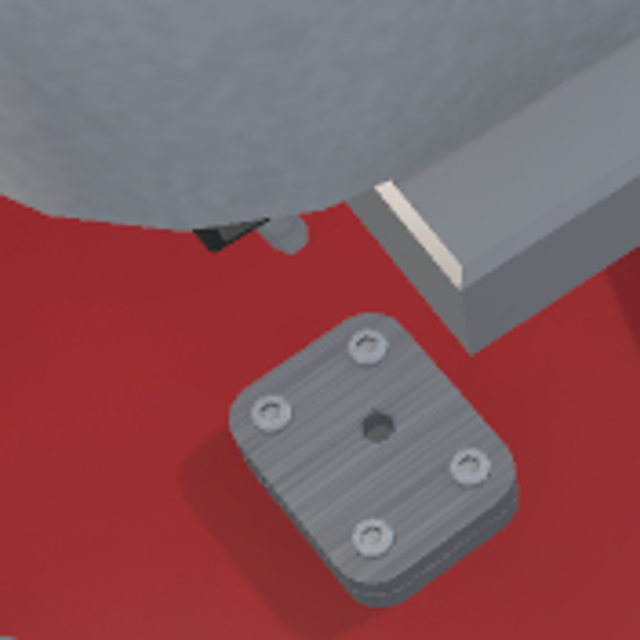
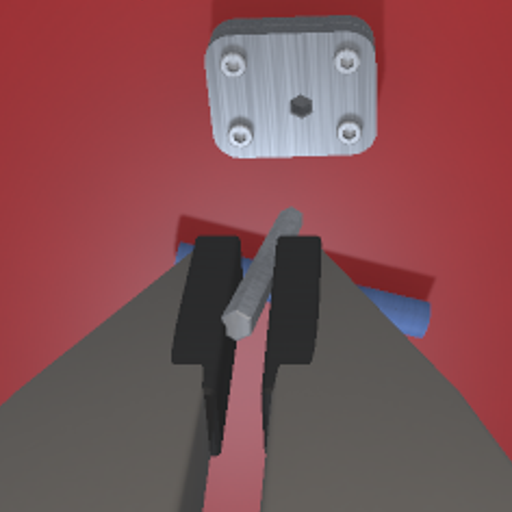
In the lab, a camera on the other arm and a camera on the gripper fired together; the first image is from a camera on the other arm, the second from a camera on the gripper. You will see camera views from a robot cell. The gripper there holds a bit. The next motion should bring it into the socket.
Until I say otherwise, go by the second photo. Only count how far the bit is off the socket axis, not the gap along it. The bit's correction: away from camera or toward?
Away from the camera.

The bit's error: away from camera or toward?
Toward the camera.

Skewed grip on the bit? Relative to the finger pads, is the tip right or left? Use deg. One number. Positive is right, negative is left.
5.9

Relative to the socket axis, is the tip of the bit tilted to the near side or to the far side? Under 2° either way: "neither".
Far side

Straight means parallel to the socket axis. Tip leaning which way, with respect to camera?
Away from the camera.

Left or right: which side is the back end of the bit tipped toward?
Left

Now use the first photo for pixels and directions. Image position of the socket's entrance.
(377, 425)

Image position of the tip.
(291, 236)

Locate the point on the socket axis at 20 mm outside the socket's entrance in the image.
(353, 350)

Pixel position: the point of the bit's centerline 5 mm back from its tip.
(274, 219)

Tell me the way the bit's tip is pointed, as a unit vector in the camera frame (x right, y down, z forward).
[0.14, 0.16, 0.98]

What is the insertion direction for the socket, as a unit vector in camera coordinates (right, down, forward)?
[0.01, 0.38, 0.93]

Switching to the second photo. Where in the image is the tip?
(291, 218)

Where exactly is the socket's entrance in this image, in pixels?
(301, 106)

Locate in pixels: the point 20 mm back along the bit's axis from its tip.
(269, 261)

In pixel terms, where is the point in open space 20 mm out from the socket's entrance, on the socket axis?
(297, 153)

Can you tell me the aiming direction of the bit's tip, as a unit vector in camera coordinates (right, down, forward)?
[0.10, -0.34, 0.94]

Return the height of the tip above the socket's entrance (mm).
46.7

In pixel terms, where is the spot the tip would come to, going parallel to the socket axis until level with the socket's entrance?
(301, 94)

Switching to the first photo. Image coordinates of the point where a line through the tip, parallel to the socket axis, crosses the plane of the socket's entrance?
(358, 436)
